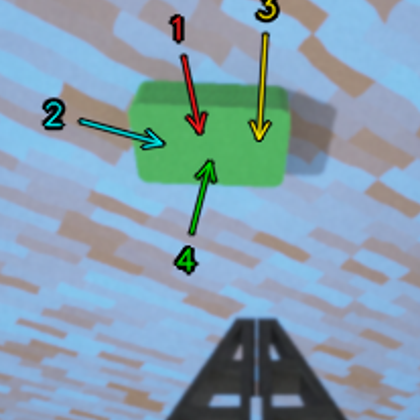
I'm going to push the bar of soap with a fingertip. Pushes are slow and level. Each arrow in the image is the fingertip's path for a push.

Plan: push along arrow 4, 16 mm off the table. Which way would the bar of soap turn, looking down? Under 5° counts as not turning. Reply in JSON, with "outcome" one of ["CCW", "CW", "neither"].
{"outcome": "neither"}
